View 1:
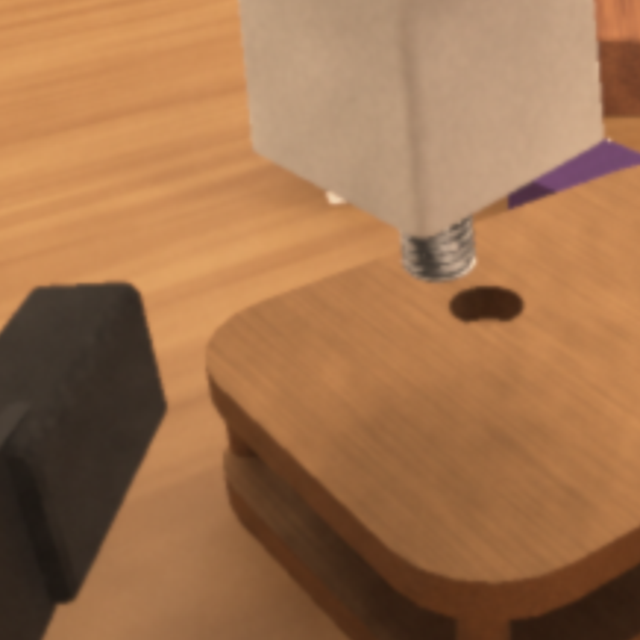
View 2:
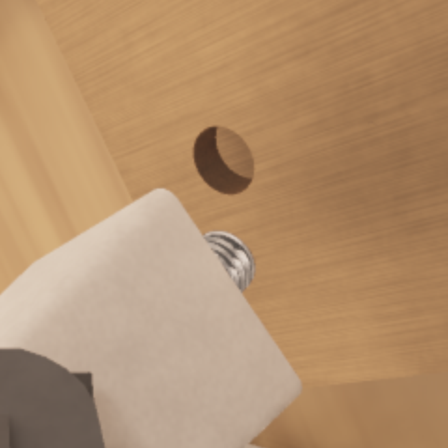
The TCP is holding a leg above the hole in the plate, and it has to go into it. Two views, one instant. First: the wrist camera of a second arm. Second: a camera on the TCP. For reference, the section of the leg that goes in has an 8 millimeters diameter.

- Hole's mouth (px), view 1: x=486, y=305
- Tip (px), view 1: x=439, y=263
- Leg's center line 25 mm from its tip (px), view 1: x=421, y=43
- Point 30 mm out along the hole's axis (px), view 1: x=478, y=57
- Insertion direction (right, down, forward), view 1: [-0.02, 0.82, 0.57]
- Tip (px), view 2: x=226, y=259
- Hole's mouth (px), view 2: x=223, y=160
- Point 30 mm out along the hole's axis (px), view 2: x=60, y=275
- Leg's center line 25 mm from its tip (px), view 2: x=101, y=378
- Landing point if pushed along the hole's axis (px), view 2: x=278, y=219
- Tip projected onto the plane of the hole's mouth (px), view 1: x=443, y=346
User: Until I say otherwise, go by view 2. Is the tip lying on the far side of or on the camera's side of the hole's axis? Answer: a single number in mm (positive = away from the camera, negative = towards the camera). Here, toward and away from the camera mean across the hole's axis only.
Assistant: -1.6
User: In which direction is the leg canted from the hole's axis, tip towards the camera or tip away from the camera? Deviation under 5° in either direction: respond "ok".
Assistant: ok
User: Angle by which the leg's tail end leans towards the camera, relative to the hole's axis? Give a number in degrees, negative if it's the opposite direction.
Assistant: 2
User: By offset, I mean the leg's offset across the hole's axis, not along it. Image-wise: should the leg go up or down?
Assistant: Up
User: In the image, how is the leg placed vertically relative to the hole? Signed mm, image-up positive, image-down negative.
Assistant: -9.6 mm
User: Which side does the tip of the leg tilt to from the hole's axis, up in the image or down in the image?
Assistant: Up
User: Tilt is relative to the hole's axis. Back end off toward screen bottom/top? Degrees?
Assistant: Toward screen bottom, 4°
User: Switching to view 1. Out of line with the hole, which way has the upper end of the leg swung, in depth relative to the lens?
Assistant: Toward the lens
